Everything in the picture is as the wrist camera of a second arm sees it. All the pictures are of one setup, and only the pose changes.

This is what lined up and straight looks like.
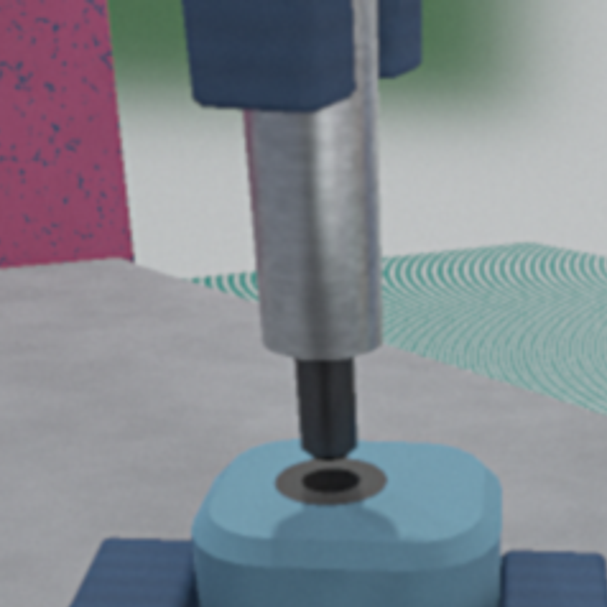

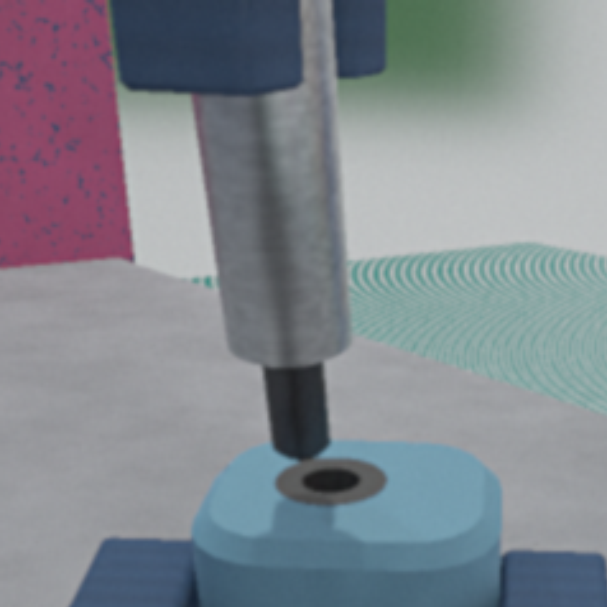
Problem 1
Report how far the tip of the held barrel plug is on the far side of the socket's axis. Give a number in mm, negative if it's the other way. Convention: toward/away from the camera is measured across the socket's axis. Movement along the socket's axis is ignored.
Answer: -1.5
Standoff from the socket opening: 3.9 mm

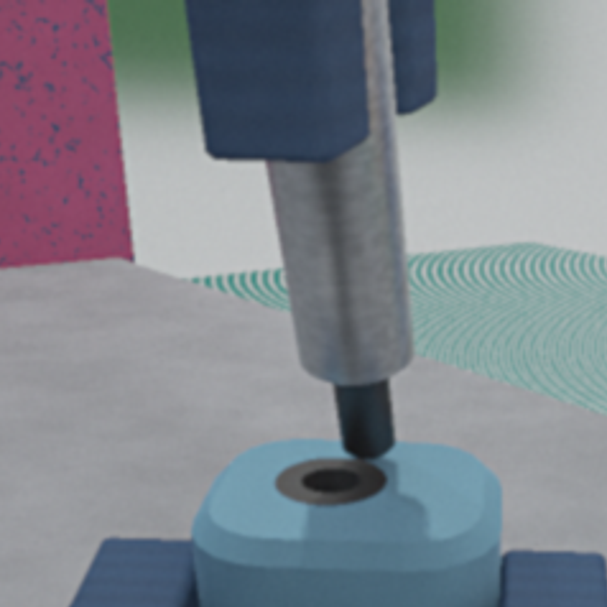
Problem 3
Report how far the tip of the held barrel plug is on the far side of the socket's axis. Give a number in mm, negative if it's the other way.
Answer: 4.9
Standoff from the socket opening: 1.1 mm

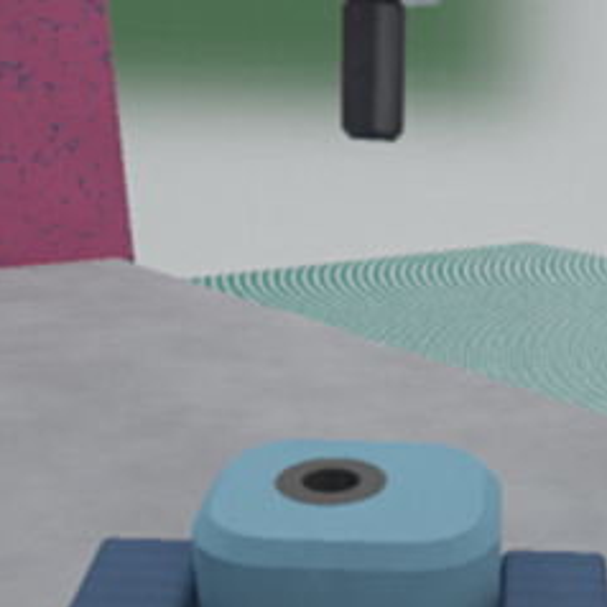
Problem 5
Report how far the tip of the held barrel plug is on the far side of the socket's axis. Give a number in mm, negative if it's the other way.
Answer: 5.2
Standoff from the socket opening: 29.7 mm

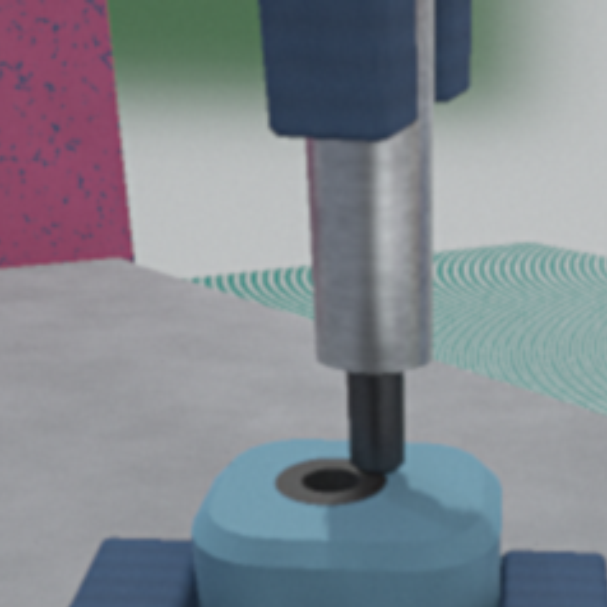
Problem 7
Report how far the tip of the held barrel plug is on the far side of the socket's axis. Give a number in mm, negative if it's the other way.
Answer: 1.0
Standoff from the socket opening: 0.7 mm

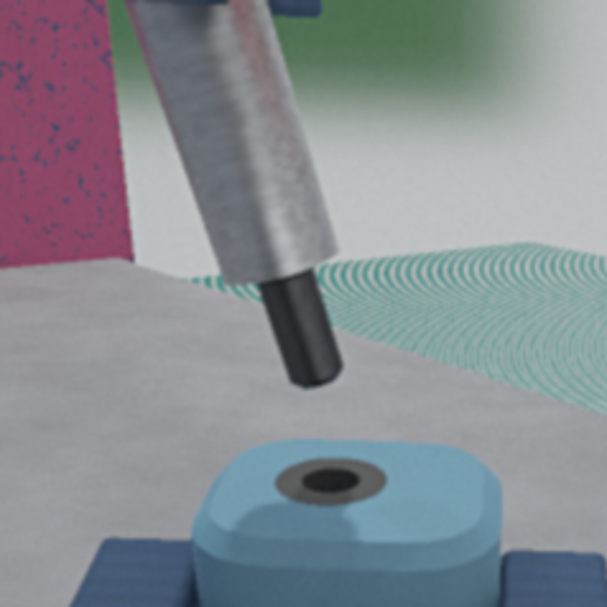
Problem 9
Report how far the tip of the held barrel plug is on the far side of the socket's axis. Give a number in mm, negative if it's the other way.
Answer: 3.8
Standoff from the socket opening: 8.6 mm
